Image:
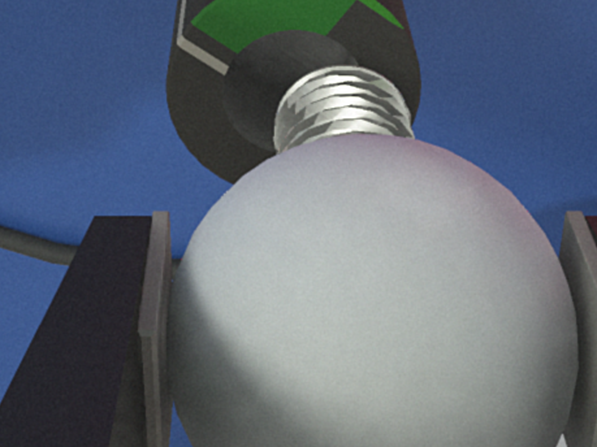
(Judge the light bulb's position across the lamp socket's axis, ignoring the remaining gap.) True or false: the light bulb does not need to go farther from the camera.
True

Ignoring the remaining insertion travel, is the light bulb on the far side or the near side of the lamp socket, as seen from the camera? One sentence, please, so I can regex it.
It is on the far side.

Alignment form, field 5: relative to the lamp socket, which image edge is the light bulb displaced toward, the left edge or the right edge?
Right edge
